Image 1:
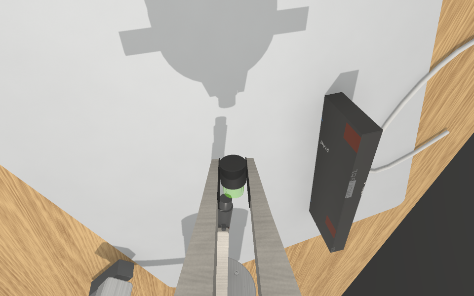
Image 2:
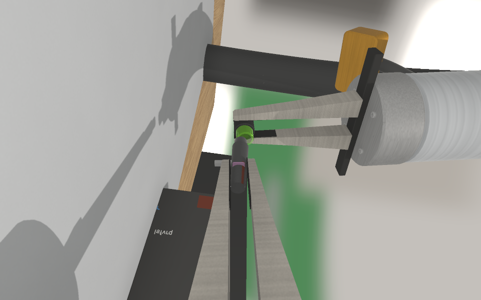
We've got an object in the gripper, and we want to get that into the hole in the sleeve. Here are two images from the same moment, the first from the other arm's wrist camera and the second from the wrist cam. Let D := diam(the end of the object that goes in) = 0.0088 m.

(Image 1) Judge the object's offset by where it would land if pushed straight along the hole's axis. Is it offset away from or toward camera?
Away

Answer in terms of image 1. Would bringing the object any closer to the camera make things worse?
No

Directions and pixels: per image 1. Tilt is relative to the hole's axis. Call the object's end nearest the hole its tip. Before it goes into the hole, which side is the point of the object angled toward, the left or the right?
It's angled toward the right.

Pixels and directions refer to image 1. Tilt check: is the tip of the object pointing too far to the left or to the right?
right

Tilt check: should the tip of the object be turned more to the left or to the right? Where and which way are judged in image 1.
left

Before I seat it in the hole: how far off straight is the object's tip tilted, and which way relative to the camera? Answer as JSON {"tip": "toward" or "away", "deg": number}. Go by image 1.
{"tip": "toward", "deg": 4}

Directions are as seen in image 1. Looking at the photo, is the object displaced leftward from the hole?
Yes
